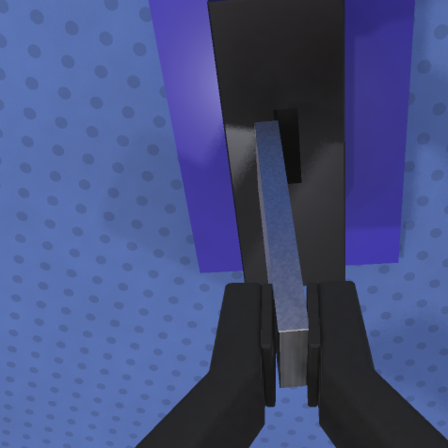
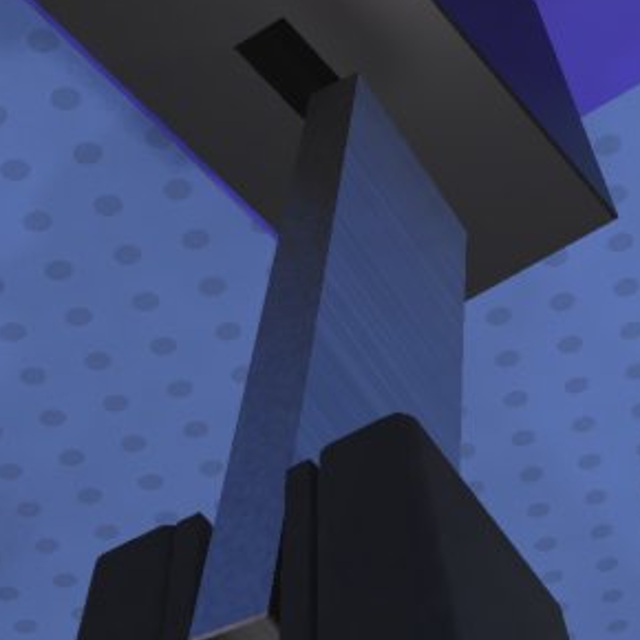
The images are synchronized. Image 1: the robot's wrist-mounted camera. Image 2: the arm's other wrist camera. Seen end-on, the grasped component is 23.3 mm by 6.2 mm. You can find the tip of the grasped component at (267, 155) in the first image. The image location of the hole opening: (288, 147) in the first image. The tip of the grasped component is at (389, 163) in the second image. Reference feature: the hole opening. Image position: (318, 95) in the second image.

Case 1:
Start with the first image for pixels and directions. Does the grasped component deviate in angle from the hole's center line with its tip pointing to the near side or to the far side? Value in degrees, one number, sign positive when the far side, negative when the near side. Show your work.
If it were straight, the grasped component would be seen about 26° from end-on
It's seen about 40° from end-on
Its rear end leans 40 - 26 = 14° to the far side, so its tip points to the near side
Answer: -14
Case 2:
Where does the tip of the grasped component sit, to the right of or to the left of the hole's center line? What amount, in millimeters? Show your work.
Tip at (267, 155), hole at (288, 147)
Gap along the axis ≈ 12.0 mm
Pushed straight in, it lands at (268, 137)
Its miss has a component of 19.9 px left
Scale that way ≈ 3.38 px/mm
Offset = 19.9 / 3.38 = 5.9 mm
Answer: 5.9 mm left
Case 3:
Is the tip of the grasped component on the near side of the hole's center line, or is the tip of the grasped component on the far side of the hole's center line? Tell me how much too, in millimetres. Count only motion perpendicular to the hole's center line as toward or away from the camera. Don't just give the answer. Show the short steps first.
The first image: tip at (267, 155), hole at (288, 147)
The second image: tip at (389, 163), hole at (318, 95)
Let g be the gap along the axis, d the offset away from the first image's camera, and s the offset to the right in the first image
s ≈ -5.9 mm
In the first image it looks 2.0 mm out along the axis: 0.43 g + 0.9 d + 0.03 s = 2.0
In the second image it looks 8.5 mm out along the axis: 0.66 g - 0.7 d + 0.28 s = 8.5
Solving: g = 11.9 mm, d = -3.3 mm
Answer: 3.3 mm to the near side
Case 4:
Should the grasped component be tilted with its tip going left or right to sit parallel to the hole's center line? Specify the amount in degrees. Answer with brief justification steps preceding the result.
Tip at (267, 155)
50 mm back along its center line: (285, 297)
If it were straight, that would be at (261, 259)
The difference has a component of 25.5 px right
At about 4.51 px/mm, that's 25.5 / 4.51 = 5.7 mm
Its rear end leans asin(5.7 / 50) = 7° that way, so its tip points left
Answer: 7 degrees right
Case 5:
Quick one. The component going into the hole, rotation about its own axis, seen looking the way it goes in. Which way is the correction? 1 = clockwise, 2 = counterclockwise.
2
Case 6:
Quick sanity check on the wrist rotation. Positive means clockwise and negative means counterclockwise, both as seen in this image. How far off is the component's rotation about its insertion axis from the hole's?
3°
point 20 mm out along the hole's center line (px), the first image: (288, 180)
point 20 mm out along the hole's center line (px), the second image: (337, 221)
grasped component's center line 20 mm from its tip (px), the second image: (375, 282)
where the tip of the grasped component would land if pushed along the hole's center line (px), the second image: (374, 91)
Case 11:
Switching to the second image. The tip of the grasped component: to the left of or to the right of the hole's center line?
right
